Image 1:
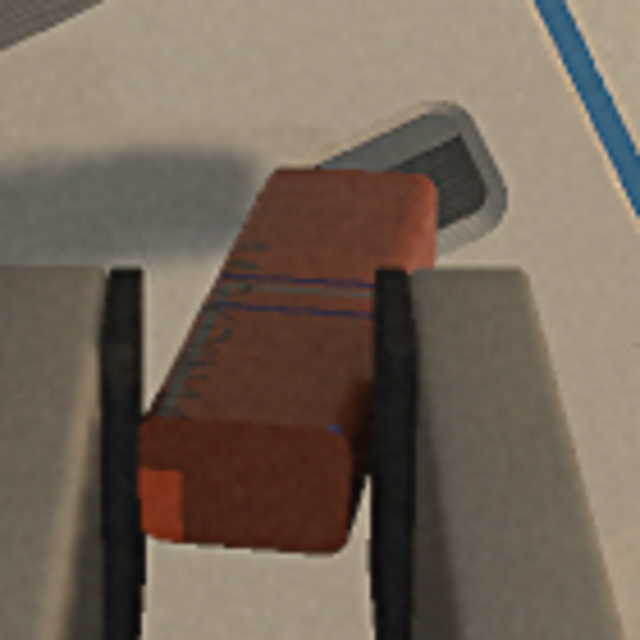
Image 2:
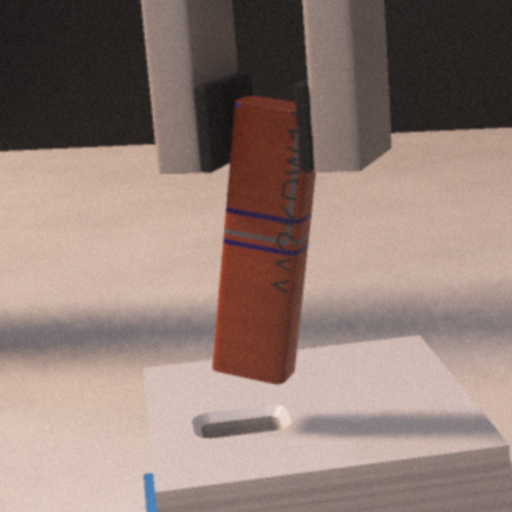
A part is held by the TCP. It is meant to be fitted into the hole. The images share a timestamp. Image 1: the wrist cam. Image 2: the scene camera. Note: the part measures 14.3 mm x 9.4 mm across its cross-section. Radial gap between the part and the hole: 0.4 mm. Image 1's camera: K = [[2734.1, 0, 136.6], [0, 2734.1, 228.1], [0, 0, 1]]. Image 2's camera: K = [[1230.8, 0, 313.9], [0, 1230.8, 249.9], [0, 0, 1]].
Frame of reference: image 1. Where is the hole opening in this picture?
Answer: [392, 197]
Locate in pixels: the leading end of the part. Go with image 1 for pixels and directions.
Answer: [350, 222]
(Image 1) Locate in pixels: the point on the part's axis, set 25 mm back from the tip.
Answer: [303, 338]
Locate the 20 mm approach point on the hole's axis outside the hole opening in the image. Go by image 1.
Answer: [404, 277]
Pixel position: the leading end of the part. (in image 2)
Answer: [253, 370]
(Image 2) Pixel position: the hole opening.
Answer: [241, 421]
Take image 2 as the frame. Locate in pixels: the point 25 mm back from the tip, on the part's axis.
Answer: [266, 241]
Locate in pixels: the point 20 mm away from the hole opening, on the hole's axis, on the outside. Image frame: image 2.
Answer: [232, 321]
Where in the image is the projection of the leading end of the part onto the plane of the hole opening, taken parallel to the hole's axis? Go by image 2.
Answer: [258, 425]
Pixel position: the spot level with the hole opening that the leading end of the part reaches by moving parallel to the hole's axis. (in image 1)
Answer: [346, 180]
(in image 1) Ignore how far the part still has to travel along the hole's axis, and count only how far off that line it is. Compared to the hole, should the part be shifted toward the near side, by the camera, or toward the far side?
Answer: Toward the far side, 2.0 mm.
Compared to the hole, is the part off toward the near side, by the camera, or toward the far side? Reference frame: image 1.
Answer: Toward the near side, 2.0 mm.
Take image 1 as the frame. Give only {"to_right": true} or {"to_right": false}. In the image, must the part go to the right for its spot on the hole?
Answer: {"to_right": true}
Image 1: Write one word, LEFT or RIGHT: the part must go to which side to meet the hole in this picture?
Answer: RIGHT
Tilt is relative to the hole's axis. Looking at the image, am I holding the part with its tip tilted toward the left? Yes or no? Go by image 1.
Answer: No
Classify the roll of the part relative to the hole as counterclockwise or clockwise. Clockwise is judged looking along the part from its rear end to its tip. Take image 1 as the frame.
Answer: clockwise
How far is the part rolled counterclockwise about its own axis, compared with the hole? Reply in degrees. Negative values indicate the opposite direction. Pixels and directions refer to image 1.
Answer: -27
